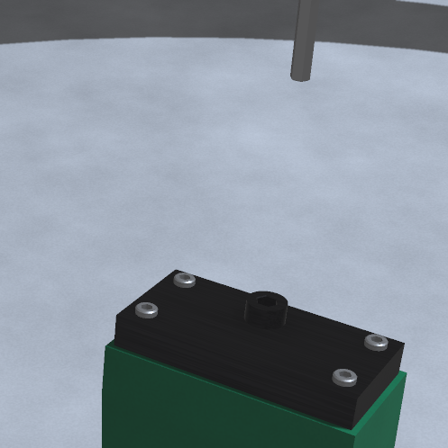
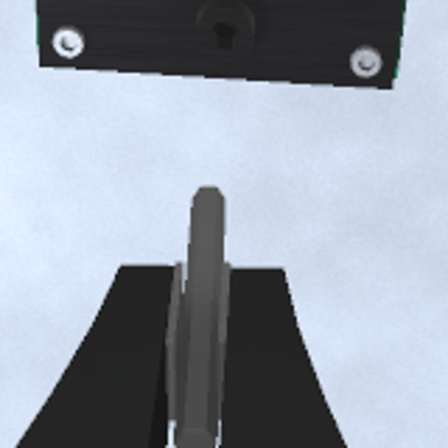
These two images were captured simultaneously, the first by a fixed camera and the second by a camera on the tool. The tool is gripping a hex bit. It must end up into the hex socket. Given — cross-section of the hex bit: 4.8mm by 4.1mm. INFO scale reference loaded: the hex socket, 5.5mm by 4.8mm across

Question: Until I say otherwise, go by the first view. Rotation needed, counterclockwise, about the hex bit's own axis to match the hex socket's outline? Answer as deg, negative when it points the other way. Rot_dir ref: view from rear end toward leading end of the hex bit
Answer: -2
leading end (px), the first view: (299, 78)
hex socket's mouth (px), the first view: (267, 300)
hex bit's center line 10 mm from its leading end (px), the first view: (305, 35)
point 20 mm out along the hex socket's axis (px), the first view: (277, 228)
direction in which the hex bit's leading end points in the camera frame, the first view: [-0.03, 0.86, 0.51]
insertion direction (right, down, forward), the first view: [-0.05, 0.86, 0.51]
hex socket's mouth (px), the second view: (224, 36)
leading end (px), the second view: (208, 198)
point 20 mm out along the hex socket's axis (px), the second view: (220, 85)
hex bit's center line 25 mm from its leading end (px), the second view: (203, 293)
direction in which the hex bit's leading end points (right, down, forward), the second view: [-0.05, -0.57, 0.82]
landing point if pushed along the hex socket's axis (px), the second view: (222, 36)
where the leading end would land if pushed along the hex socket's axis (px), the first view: (268, 301)

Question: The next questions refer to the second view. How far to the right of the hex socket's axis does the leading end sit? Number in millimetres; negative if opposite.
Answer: -0.3
